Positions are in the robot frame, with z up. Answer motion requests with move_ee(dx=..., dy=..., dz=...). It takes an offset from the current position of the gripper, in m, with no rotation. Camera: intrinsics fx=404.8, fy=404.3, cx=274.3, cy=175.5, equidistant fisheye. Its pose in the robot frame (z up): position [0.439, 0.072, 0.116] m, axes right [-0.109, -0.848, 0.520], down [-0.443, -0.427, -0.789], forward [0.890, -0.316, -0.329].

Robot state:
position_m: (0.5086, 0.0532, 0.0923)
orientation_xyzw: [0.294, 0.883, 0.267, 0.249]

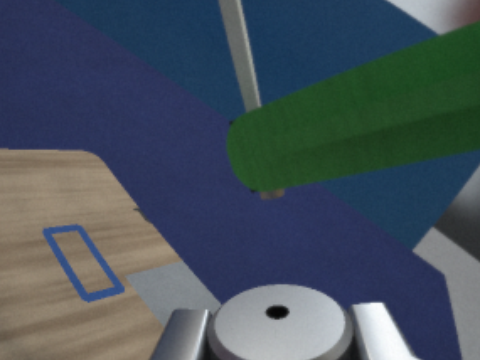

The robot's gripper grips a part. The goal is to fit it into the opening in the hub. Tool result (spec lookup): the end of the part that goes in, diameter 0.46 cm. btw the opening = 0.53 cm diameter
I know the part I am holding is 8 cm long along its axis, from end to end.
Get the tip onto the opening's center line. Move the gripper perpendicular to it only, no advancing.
move_ee(dx=0.0016, dy=-0.0003, dz=-0.0001)
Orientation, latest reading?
[0.294, 0.883, 0.267, 0.249]
